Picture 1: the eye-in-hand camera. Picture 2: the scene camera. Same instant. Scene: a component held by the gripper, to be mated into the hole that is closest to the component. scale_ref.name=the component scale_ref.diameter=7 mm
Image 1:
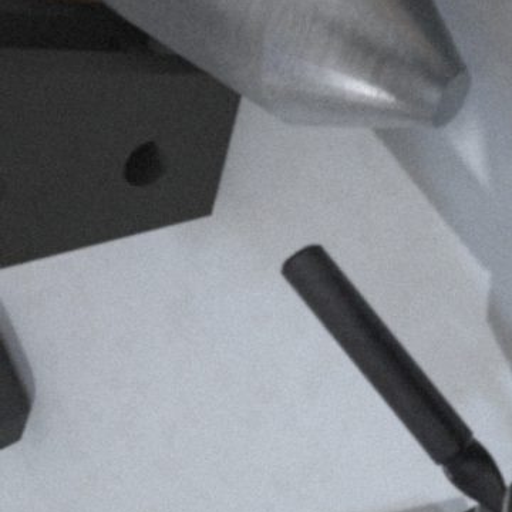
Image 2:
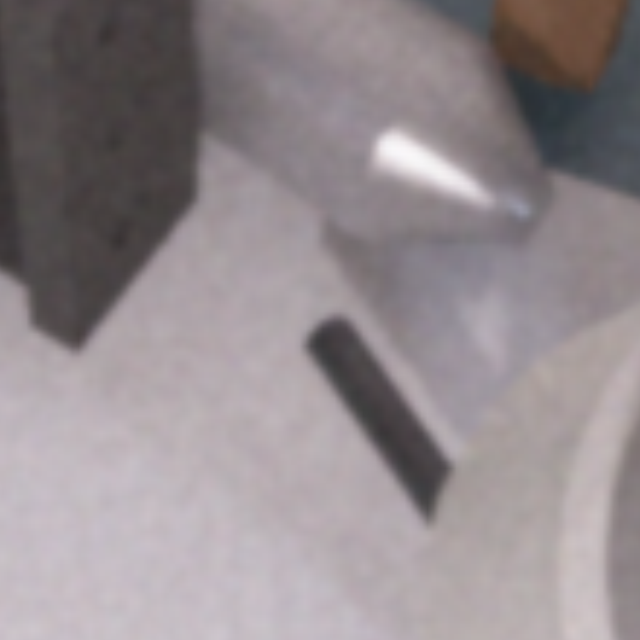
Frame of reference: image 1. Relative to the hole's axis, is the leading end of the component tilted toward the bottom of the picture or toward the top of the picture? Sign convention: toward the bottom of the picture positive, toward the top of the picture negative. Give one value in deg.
-21
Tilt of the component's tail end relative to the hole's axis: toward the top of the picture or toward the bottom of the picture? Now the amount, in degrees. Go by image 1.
21 degrees down
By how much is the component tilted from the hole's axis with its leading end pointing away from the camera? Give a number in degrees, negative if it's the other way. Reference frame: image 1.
-14
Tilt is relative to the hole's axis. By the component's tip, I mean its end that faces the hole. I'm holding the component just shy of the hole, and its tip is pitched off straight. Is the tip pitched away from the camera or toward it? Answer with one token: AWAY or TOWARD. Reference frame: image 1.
TOWARD
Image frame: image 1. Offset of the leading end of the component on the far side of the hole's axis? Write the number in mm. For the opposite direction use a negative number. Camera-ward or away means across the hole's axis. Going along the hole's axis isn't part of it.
-0.9
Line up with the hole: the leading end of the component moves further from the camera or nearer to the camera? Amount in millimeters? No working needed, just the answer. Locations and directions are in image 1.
0.9 mm further
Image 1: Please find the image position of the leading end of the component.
(298, 255)
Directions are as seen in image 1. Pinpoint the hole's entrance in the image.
(147, 164)
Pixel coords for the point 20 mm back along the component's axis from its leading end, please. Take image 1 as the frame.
(384, 361)
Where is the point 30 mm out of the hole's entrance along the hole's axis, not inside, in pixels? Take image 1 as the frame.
(306, 255)
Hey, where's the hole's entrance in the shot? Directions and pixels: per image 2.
(130, 220)
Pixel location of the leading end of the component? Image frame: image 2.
(323, 330)
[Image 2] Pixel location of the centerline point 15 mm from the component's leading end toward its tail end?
(387, 421)
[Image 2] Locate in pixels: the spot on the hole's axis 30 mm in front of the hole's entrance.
(327, 336)
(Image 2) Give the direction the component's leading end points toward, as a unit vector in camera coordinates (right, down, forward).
[-0.51, -0.77, 0.37]
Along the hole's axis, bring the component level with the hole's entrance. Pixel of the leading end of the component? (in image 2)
(130, 216)
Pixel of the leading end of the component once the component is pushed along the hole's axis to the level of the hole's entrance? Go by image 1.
(141, 165)
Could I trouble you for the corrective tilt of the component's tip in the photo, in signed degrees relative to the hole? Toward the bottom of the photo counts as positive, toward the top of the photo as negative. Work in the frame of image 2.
+22°
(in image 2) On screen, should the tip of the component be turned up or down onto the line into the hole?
down
